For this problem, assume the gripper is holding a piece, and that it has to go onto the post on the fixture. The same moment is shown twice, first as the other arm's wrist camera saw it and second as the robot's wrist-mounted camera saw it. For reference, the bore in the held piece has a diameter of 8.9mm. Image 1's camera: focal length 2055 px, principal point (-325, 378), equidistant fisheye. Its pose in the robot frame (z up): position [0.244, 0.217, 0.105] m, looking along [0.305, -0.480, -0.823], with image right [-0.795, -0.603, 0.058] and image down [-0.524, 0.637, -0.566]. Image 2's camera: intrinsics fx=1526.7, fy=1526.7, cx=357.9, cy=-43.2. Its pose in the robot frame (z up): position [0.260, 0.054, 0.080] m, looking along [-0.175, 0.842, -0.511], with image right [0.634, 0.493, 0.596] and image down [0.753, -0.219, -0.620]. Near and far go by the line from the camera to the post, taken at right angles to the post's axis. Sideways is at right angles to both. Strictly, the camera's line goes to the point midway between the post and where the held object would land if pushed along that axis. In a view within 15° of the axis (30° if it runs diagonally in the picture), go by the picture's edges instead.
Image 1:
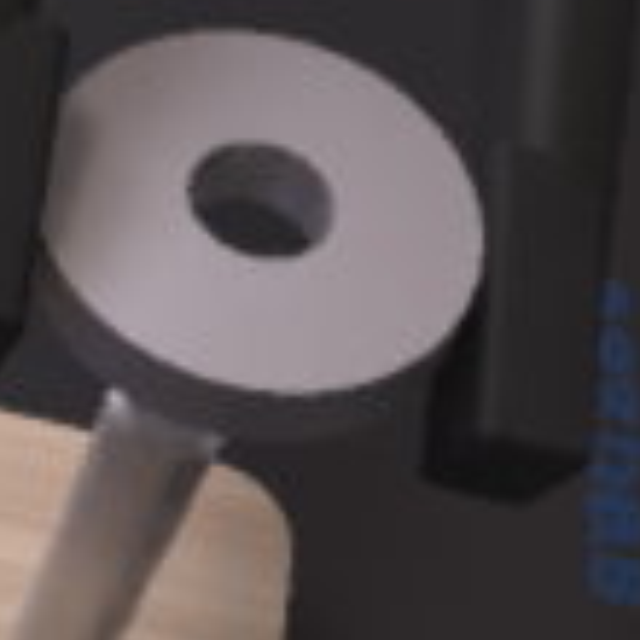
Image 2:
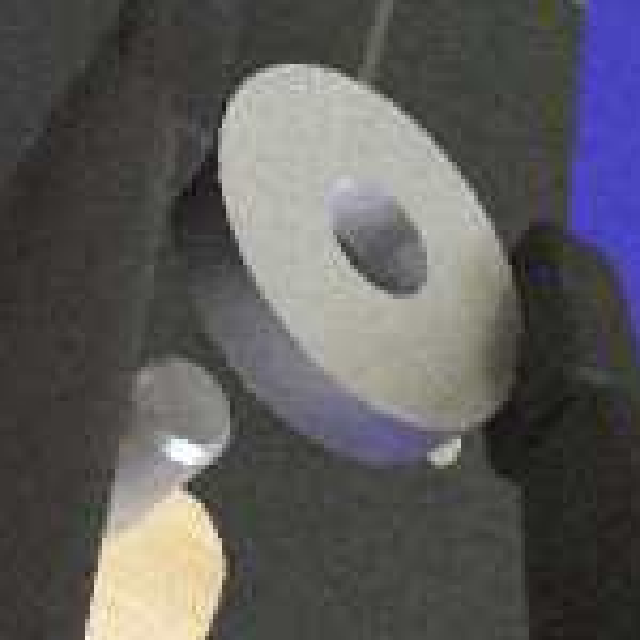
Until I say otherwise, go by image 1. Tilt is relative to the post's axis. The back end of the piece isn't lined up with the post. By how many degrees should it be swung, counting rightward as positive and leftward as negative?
+5°

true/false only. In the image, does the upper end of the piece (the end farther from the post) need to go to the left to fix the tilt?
false

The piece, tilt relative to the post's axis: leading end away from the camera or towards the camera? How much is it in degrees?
away, 3°

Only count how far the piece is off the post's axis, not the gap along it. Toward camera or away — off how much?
0.8 mm toward the camera.
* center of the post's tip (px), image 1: (173, 400)
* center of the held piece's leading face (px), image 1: (245, 255)
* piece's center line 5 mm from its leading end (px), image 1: (260, 202)
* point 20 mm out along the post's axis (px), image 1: (258, 210)
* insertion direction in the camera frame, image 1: [-0.06, 0.57, 0.82]
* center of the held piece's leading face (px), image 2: (325, 274)
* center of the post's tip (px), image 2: (189, 402)
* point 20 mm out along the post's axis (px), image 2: (353, 259)
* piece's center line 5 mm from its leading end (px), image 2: (375, 238)
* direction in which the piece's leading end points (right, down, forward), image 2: [-0.67, 0.58, 0.47]
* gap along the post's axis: 16.8 mm
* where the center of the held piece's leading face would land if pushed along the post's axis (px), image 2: (191, 392)
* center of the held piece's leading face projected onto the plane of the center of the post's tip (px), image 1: (175, 410)
